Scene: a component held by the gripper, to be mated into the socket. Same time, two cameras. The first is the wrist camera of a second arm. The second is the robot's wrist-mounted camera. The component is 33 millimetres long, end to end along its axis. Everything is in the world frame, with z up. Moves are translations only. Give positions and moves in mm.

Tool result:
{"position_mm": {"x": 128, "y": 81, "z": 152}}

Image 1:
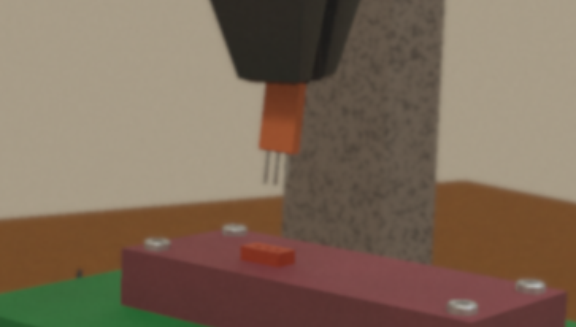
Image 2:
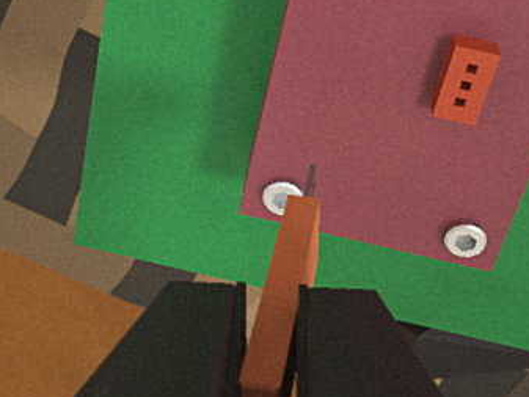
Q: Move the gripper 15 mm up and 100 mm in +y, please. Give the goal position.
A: {"x": 128, "y": 181, "z": 167}
